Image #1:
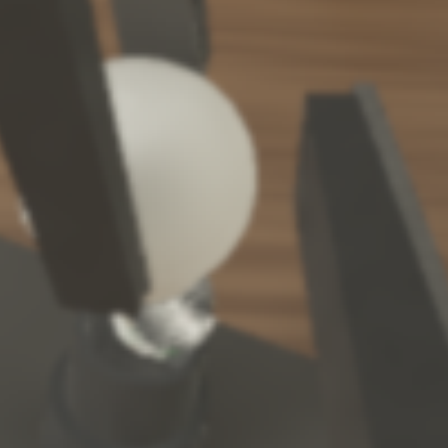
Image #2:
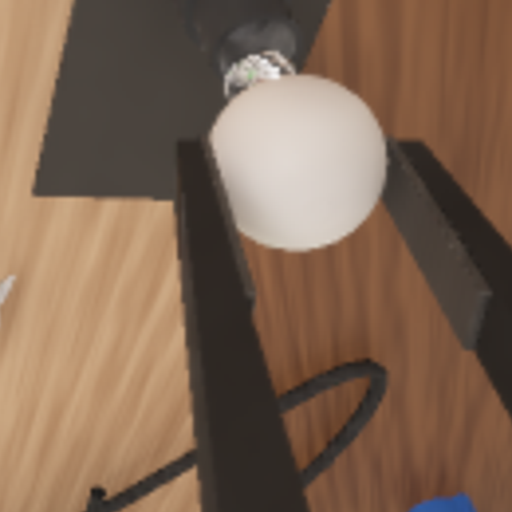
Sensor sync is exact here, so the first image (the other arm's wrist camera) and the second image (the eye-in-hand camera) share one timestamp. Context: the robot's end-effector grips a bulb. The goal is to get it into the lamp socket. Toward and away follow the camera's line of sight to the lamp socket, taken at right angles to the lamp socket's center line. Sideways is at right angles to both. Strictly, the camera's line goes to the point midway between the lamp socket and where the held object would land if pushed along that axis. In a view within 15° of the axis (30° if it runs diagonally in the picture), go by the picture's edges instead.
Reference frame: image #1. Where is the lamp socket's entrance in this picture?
(141, 330)
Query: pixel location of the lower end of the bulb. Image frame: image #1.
(164, 316)
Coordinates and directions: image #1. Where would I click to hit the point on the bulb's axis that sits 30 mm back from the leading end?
(131, 160)
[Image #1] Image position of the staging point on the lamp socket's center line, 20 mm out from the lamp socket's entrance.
(161, 223)
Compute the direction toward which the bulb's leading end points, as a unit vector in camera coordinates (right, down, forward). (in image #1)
[0.20, 0.59, 0.78]
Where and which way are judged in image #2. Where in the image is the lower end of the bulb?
(258, 80)
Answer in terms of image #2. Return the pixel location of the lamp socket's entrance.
(257, 52)
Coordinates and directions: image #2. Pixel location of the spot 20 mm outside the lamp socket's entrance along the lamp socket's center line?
(292, 129)
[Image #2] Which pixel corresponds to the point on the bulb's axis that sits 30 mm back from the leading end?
(299, 173)
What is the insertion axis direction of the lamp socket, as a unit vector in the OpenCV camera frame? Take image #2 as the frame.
[-0.12, -0.69, 0.71]
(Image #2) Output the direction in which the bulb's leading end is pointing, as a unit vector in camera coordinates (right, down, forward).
[0.00, -0.53, 0.85]
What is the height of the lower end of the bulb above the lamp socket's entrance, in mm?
4.7 mm
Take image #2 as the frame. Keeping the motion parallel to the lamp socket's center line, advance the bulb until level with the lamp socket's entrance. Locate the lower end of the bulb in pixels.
(251, 63)
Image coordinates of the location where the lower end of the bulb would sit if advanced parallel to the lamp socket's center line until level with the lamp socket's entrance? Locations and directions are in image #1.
(159, 340)
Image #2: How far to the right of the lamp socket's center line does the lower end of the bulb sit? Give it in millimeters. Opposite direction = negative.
-1.7
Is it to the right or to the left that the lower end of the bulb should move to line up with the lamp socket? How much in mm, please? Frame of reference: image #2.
right, 1.7 mm
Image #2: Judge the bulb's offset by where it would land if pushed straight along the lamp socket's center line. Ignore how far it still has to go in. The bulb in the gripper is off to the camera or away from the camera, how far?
Away from the camera, 1.8 mm.
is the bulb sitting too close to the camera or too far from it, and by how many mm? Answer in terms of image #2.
too far from the camera, 1.8 mm
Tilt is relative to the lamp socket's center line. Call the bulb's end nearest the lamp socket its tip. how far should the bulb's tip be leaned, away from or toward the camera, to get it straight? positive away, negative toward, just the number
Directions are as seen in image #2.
-14.0°
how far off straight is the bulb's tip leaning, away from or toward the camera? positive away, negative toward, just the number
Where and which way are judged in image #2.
+14.0°
